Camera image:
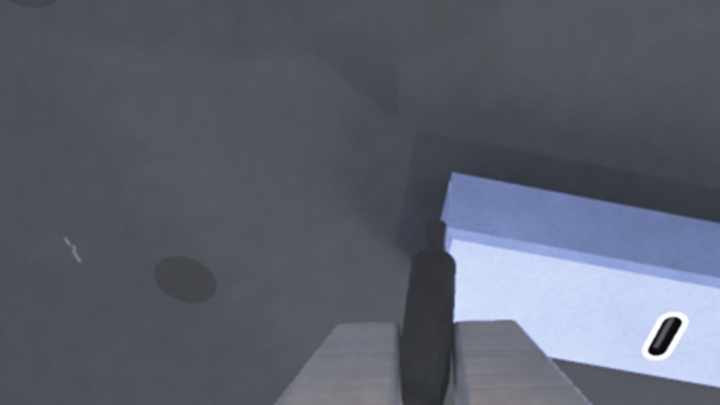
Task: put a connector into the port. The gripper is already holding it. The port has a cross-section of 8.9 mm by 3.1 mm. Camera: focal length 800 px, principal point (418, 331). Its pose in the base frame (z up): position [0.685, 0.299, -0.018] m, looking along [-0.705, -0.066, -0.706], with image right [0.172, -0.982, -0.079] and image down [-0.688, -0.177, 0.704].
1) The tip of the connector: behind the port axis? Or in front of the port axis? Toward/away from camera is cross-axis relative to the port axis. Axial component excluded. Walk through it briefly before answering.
Leading end at (437, 243), port at (664, 336)
Gap along the axis ≈ 6.1 mm
Pushed straight in, it lands at (440, 215)
Its miss has a component of 137.5 px toward the viewer
Scale that way ≈ 5.26 px/mm
Offset = 137.5 / 5.26 = 26.1 mm
=> in front
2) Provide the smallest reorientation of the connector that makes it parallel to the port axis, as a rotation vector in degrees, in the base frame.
[0, 0, 0]
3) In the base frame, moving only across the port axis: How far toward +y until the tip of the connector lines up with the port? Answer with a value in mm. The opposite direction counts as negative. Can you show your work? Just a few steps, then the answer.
Move to the right ≈ 30.3 mm, along [0.34, -0.94, 0.00]
Move away from the viewer ≈ 26.1 mm, along [-0.94, -0.34, 0.00]
y: 30.3 × -0.94 + 26.1 × -0.34 = -37.4 mm
=> -37.4
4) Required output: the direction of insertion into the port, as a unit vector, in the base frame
[0.00, 0.00, -1.00]
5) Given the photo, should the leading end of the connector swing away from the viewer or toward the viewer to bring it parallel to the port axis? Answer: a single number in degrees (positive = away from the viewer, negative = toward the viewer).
0
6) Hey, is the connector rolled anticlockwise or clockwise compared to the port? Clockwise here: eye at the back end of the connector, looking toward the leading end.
anticlockwise
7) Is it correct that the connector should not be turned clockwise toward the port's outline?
No
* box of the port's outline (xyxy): [647, 315, 682, 356]
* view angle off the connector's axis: 39 deg
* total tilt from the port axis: 0 deg
